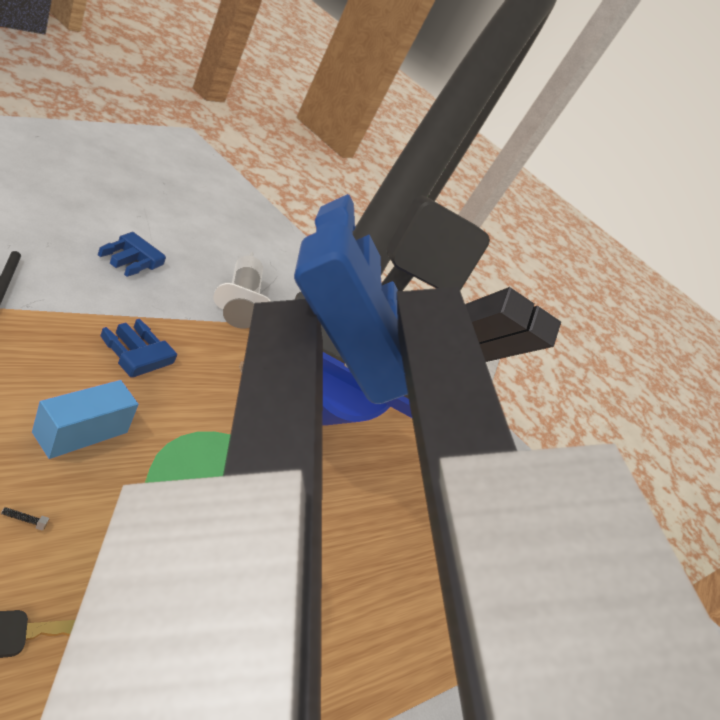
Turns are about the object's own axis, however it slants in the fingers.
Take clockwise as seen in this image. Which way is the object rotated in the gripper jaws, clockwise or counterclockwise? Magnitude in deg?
22 degrees counterclockwise

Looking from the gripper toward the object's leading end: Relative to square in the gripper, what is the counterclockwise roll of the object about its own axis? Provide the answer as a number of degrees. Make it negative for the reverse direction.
22

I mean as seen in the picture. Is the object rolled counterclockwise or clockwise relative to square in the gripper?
Counterclockwise
